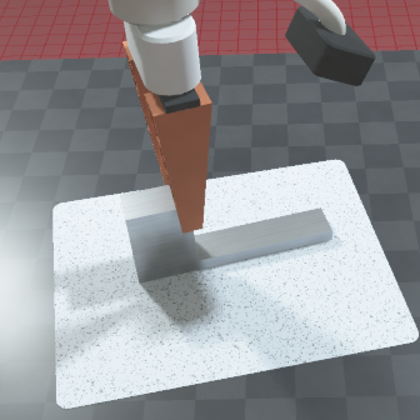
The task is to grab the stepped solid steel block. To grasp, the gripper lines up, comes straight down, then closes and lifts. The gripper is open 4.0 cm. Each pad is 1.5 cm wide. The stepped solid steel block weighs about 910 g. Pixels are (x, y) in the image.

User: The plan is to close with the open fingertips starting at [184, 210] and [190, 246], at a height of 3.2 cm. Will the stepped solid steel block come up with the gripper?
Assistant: Yes
